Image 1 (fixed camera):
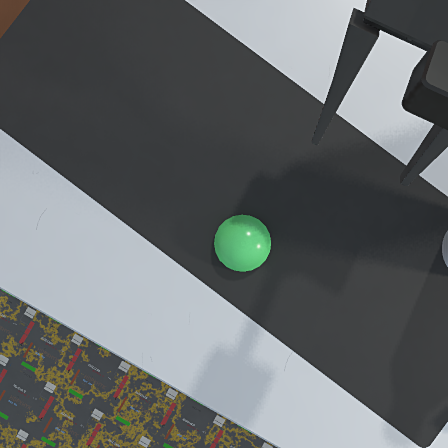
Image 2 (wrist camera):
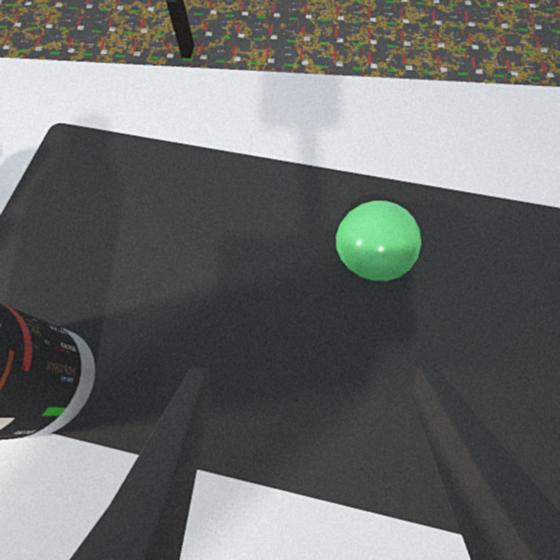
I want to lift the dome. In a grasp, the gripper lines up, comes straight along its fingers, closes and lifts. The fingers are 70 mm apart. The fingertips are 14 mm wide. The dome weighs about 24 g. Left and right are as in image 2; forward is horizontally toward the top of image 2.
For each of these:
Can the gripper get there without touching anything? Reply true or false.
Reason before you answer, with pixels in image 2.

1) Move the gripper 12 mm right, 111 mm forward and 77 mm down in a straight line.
Path of the gripper's tip: [311, 380] to [316, 216]
Height above the table: 86 mm to 9 mm
After 105 mm, a finger hits the dome at [382, 247].
Answer: false
